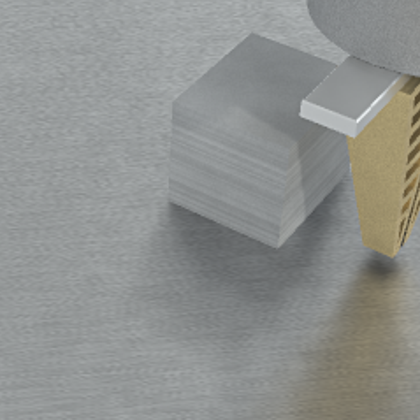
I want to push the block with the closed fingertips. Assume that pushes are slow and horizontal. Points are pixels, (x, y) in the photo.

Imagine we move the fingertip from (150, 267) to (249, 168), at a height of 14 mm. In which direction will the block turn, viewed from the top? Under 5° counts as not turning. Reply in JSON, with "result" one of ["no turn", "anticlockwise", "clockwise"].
{"result": "no turn"}
